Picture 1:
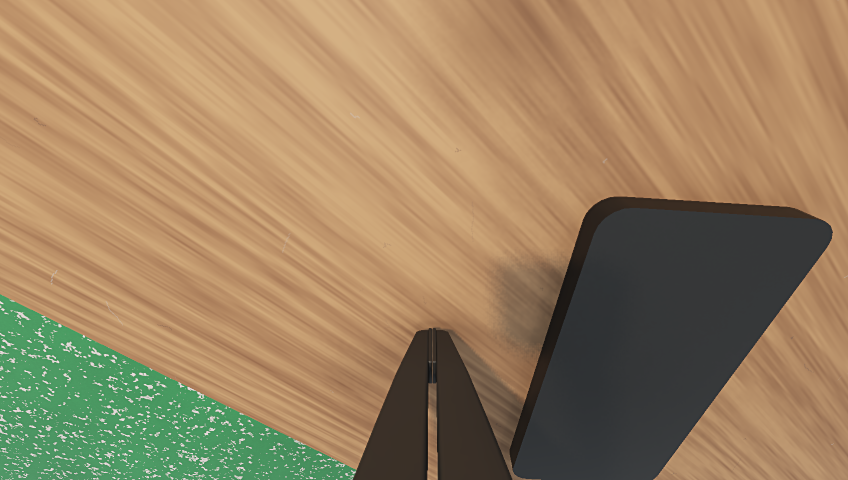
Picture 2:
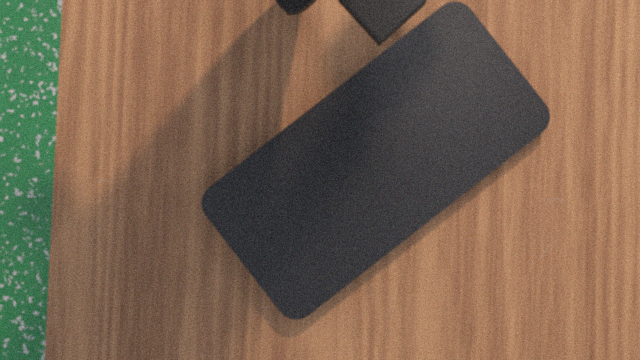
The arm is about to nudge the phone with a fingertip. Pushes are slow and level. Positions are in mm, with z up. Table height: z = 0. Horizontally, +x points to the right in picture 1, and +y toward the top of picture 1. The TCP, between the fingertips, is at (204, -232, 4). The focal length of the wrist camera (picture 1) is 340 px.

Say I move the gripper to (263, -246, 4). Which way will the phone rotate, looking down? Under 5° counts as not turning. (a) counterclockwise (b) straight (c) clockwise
b

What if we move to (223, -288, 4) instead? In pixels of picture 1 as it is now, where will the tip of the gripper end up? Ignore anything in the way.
(476, 433)

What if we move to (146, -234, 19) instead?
(254, 373)
